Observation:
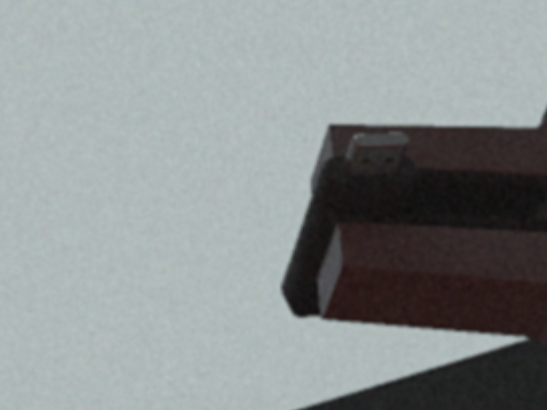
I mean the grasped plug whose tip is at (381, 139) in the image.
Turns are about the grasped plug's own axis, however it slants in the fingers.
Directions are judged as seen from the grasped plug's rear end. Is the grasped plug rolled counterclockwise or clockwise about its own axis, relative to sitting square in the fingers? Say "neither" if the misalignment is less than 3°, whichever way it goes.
clockwise
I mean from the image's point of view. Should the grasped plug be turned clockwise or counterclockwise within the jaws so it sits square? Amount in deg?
clockwise, 6°
